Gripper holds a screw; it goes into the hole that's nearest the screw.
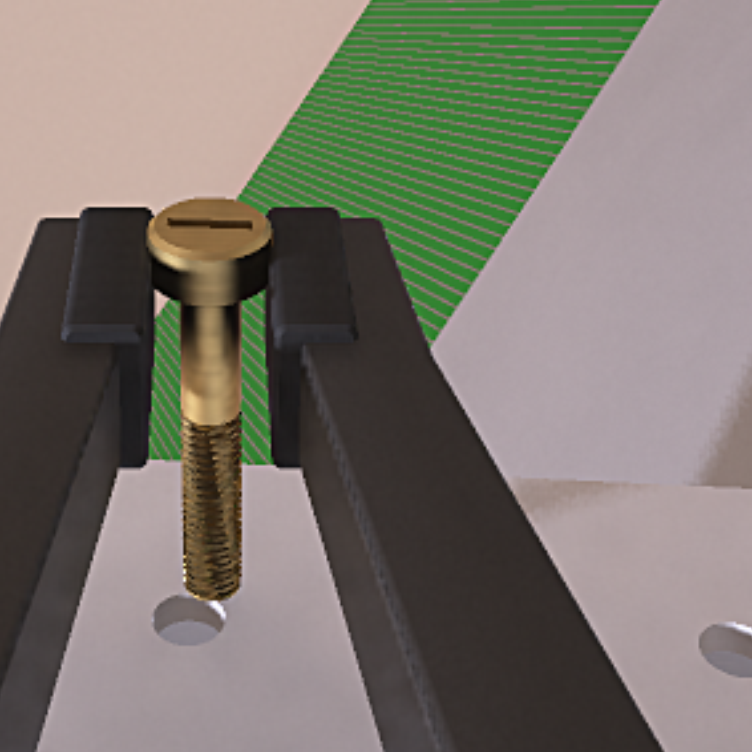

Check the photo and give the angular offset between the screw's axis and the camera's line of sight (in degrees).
48.2

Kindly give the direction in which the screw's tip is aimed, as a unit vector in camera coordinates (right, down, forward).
[0.01, 0.91, 0.41]

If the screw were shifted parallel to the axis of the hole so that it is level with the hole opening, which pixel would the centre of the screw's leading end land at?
(212, 603)

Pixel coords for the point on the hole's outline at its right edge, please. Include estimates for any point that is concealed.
(224, 618)

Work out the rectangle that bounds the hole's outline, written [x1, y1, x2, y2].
[152, 593, 224, 645]

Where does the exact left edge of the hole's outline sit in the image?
(152, 619)

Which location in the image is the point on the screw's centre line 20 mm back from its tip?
(211, 422)

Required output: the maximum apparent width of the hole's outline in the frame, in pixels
73

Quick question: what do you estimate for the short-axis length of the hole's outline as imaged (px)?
52

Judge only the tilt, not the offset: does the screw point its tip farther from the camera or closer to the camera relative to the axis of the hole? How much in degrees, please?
0.0 degrees

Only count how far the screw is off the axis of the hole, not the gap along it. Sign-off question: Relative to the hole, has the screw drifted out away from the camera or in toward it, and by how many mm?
Out away from the camera, 2.2 mm

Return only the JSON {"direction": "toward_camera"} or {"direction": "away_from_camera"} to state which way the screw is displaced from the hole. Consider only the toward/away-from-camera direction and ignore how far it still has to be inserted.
{"direction": "away_from_camera"}

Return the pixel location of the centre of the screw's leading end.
(212, 583)

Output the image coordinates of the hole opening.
(188, 619)

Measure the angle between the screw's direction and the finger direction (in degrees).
89.9

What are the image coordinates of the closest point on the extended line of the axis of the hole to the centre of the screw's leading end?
(188, 598)
